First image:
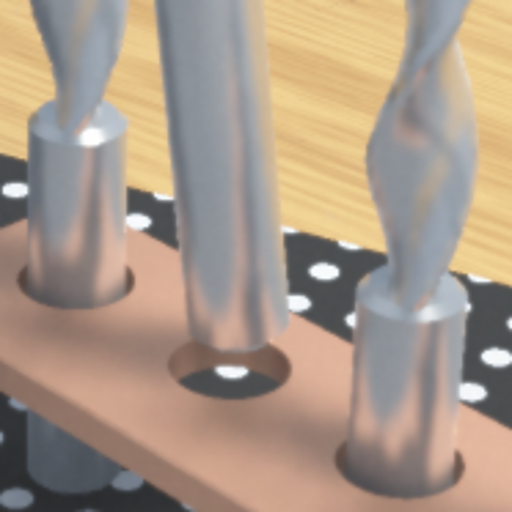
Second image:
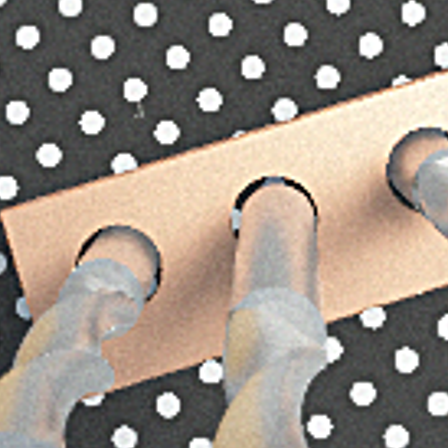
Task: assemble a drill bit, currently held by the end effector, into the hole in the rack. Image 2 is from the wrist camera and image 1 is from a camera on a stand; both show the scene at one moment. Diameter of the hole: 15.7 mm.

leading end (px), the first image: x=239, y=330
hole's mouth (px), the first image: x=229, y=366
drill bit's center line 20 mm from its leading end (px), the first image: x=226, y=193
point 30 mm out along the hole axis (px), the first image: x=238, y=157
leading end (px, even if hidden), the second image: x=277, y=219
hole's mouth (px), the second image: x=274, y=219
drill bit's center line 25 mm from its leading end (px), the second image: x=277, y=264
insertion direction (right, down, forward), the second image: [0.01, 0.04, 1.00]
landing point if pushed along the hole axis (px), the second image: x=277, y=214
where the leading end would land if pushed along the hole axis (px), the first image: x=237, y=366
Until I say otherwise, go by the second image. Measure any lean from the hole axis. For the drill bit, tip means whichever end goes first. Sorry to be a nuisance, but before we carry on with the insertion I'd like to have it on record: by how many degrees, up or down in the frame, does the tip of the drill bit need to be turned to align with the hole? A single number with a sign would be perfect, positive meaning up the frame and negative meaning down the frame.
-6°
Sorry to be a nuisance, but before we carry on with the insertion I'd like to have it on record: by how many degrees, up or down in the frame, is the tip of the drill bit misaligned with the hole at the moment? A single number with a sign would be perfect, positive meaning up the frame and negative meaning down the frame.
+6°
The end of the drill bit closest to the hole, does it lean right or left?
It leans right.
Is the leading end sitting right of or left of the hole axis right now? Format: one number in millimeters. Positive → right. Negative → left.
0.5
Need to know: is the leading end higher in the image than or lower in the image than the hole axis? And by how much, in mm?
0.9 mm higher
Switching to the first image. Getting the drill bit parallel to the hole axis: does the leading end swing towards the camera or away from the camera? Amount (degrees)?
1 deg towards
